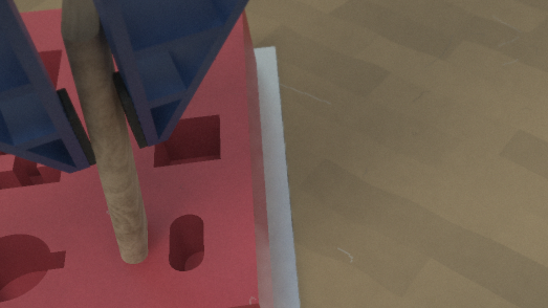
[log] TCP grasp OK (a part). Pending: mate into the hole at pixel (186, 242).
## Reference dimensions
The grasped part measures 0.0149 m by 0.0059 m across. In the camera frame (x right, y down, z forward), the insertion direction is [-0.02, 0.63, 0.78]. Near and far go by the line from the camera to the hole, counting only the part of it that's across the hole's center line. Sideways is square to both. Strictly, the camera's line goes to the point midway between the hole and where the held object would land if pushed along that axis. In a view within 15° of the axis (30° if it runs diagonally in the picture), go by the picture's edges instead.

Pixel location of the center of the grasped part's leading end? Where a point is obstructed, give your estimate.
(134, 237)
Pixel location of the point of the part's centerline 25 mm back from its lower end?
(117, 168)
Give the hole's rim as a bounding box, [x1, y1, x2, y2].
[168, 214, 204, 271]
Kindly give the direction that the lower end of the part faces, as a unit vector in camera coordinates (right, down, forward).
[-0.17, 0.59, 0.79]
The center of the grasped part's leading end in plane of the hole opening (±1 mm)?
yes
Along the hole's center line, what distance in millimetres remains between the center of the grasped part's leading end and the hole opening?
1 mm
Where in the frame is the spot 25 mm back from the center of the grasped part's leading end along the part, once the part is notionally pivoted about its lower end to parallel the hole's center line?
(99, 164)
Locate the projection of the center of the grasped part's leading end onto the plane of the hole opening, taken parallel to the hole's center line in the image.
(135, 239)
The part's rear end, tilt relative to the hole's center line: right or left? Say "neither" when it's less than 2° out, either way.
right
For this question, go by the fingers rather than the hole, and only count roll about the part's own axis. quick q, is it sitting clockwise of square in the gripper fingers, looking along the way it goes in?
yes
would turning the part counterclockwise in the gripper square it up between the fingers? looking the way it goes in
yes
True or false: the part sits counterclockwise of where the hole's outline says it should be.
True.
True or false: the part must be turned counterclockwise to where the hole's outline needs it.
False
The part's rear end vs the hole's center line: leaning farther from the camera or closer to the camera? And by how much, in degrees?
6° closer
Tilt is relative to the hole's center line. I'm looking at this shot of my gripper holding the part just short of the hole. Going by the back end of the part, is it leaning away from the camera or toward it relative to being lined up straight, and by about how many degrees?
Toward the camera, 6°
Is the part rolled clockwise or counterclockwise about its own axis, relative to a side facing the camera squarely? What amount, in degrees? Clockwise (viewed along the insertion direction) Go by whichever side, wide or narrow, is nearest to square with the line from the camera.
9° clockwise
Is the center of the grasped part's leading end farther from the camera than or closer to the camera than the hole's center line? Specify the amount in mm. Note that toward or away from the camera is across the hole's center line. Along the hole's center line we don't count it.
6 mm farther
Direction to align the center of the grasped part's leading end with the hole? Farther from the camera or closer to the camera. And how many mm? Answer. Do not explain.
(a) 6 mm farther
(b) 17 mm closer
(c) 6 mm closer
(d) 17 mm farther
c
